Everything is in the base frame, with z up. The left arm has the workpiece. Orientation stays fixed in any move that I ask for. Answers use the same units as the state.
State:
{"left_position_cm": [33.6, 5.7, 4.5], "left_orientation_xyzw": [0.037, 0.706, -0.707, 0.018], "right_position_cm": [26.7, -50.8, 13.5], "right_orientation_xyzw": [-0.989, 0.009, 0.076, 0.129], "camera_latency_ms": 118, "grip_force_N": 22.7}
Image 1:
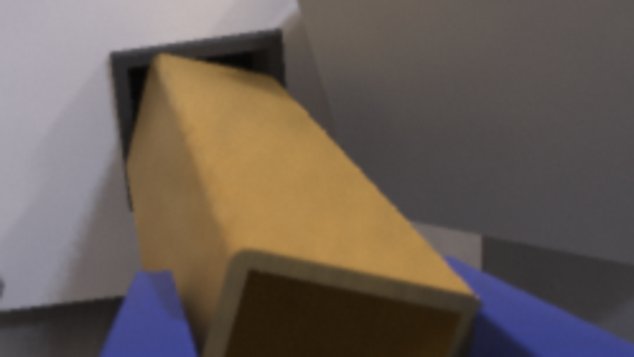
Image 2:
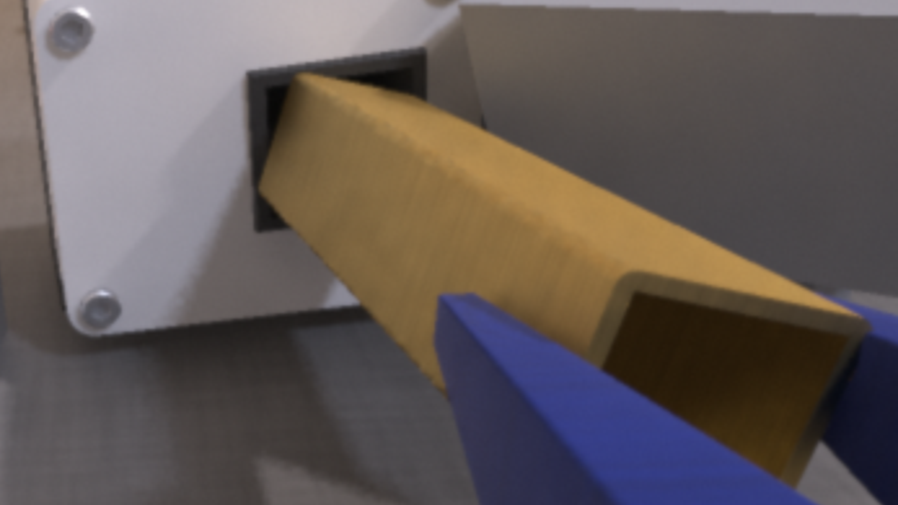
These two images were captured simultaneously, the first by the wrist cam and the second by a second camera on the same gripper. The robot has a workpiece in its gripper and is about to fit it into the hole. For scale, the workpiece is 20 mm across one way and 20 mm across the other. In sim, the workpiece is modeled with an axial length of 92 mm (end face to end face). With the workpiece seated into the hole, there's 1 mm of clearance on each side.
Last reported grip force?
22.7 N
